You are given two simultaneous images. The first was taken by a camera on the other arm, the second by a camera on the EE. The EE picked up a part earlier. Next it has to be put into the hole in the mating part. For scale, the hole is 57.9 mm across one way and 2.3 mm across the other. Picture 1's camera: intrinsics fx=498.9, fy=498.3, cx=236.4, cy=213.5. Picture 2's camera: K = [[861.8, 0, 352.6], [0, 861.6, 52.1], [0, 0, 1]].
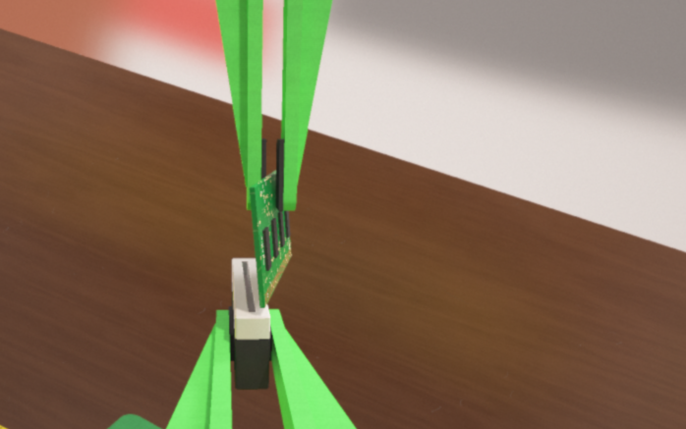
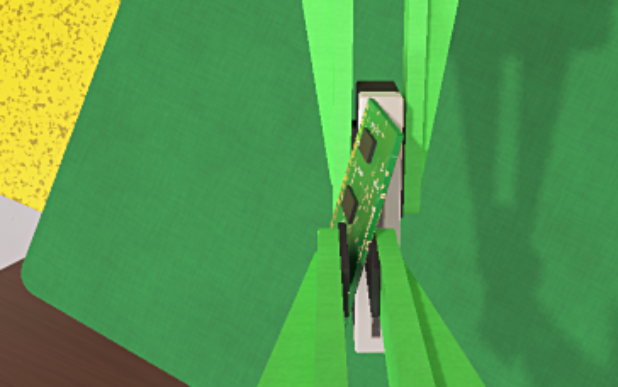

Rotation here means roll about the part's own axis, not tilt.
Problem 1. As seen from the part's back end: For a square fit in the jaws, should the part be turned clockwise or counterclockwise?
counterclockwise
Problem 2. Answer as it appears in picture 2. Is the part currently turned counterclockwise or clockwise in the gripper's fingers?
clockwise
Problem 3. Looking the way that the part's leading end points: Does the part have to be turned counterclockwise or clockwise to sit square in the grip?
counterclockwise
